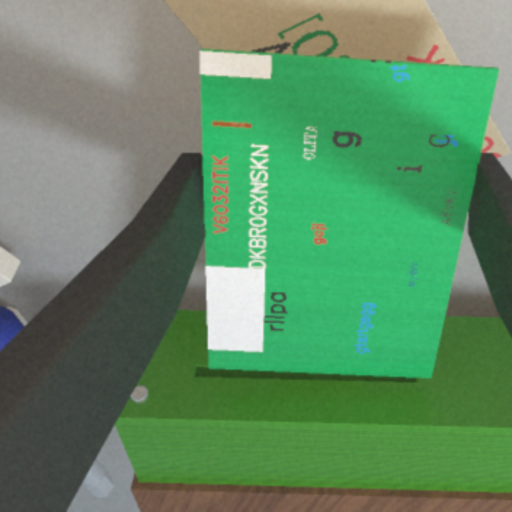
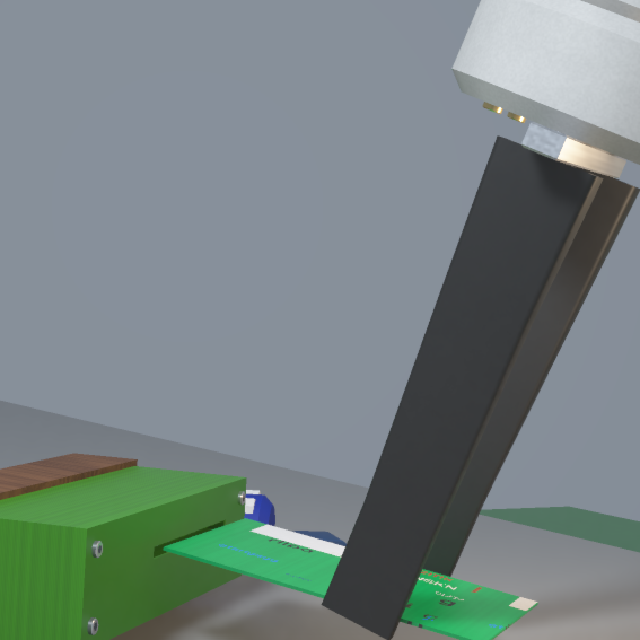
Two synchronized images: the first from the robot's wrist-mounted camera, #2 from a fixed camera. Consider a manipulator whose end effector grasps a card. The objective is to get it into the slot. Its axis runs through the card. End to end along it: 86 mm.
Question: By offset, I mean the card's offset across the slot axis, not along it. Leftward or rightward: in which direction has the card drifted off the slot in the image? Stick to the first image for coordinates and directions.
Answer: Rightward
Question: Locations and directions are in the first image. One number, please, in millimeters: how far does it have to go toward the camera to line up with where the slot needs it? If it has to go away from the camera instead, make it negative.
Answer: -3.0 mm
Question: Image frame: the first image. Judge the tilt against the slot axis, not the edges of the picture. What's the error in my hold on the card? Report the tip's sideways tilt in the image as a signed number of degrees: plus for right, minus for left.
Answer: -5°
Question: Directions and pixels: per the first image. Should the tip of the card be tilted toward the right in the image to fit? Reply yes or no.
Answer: yes
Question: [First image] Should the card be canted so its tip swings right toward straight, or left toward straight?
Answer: Right
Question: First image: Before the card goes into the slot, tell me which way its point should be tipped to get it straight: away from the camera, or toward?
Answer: Away
